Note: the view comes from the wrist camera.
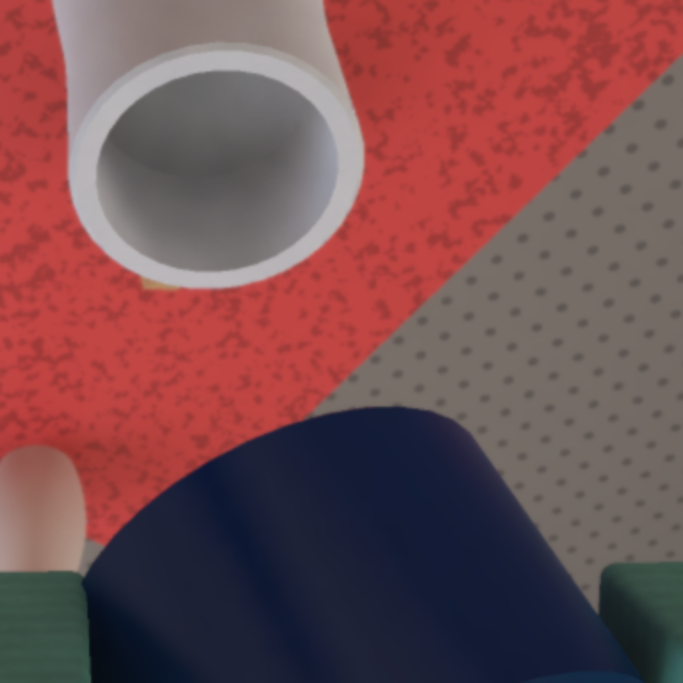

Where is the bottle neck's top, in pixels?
[216, 176]
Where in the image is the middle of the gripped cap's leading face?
[279, 559]
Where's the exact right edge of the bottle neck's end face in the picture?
[358, 151]
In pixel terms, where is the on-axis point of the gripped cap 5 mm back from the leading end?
[309, 615]
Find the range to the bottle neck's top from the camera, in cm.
14.4 cm
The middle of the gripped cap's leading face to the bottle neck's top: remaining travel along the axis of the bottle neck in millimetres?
49.2 mm
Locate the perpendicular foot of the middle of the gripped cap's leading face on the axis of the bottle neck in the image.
[279, 549]
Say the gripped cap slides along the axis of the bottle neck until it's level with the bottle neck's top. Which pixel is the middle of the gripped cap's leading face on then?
[217, 184]
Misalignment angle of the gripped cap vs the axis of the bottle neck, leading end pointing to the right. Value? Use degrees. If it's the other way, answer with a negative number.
-17
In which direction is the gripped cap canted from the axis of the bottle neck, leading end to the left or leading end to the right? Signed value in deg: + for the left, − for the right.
17
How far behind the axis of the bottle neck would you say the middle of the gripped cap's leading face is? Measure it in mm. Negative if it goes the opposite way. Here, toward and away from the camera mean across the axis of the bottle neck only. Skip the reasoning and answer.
1.0
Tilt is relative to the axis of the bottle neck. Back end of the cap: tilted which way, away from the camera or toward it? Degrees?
Away from the camera, 11°
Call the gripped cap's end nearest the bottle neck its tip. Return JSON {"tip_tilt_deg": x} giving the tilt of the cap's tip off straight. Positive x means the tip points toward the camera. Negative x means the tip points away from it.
{"tip_tilt_deg": 11}
